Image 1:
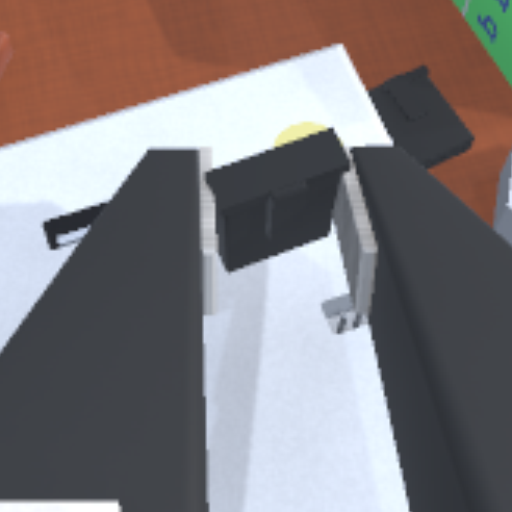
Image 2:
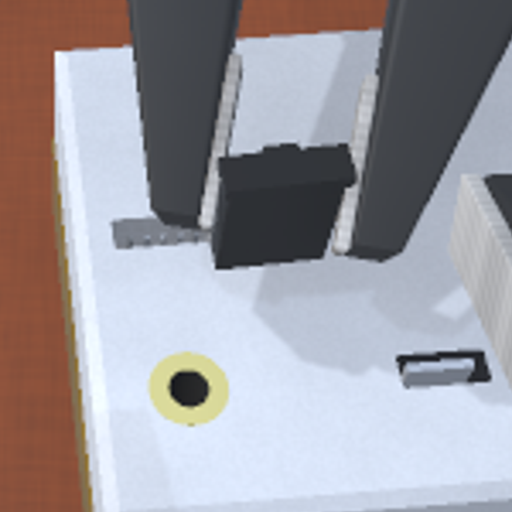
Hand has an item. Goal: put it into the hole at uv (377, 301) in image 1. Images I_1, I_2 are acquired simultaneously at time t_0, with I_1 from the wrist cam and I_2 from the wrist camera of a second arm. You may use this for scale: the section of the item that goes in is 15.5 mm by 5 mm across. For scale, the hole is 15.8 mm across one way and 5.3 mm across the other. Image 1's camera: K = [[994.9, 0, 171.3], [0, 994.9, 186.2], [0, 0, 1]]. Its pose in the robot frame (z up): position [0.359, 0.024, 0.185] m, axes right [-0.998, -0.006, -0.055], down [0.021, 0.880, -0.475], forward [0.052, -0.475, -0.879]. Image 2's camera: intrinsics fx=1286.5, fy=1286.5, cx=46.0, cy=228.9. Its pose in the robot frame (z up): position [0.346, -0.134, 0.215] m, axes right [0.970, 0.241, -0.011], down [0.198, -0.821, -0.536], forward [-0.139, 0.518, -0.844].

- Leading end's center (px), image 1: (272,240)
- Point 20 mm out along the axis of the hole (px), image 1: (397,242)
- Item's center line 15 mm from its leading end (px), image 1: (276,188)
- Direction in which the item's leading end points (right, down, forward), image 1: [0.06, 0.47, 0.88]
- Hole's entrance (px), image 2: (164,230)
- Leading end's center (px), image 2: (266,250)
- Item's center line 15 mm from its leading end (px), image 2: (281,191)
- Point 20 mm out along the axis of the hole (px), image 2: (174,153)
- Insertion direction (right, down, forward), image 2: [0.01, 0.54, 0.84]
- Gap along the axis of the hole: 9.2 mm
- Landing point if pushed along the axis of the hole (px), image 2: (258,283)
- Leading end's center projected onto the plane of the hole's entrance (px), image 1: (270,266)
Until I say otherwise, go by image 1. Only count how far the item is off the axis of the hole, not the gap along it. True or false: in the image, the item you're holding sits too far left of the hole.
True
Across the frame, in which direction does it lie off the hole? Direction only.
left
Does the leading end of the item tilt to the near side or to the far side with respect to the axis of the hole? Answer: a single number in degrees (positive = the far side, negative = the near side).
0
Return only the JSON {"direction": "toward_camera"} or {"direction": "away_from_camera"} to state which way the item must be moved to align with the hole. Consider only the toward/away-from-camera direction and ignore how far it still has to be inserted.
{"direction": "toward_camera"}
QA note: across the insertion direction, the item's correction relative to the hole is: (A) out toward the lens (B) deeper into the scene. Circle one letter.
A
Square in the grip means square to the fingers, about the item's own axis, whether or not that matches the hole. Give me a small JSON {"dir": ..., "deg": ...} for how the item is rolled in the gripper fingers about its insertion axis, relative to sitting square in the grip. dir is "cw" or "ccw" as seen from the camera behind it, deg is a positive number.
{"dir": "ccw", "deg": 20}
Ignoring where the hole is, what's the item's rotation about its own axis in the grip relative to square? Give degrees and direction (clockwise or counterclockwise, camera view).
20° counterclockwise
